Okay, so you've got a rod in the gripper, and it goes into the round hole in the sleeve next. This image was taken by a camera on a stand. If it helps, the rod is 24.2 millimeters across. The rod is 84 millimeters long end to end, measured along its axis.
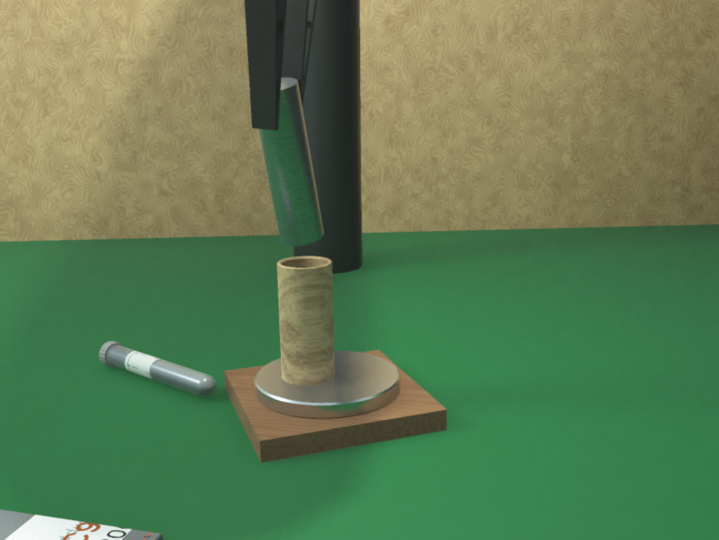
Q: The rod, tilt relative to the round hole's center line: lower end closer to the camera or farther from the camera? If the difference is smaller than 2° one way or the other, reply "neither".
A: farther

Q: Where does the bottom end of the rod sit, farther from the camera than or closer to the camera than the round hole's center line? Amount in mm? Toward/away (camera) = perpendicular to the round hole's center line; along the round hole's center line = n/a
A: Hard to tell from this view: somewhere between 6.0 mm closer and 4.0 mm farther. A closer look or another angle would help.

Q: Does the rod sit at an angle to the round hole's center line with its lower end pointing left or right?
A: right

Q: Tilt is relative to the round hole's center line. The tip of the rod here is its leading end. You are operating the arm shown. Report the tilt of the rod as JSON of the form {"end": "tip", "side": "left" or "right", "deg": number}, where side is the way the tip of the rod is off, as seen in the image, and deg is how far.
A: {"end": "tip", "side": "right", "deg": 8}

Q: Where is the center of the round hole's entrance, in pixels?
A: (304, 261)

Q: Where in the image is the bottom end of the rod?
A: (302, 235)

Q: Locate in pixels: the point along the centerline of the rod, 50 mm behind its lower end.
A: (285, 150)

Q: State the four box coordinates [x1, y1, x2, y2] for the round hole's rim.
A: [281, 256, 327, 267]

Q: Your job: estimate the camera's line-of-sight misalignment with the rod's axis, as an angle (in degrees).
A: 64°

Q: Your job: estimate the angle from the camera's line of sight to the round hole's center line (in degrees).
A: 77°

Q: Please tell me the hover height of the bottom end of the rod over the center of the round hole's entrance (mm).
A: 14.5 mm

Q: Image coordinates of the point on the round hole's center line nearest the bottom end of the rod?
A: (303, 236)

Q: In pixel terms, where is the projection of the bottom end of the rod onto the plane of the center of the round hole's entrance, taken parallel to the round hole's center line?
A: (302, 261)
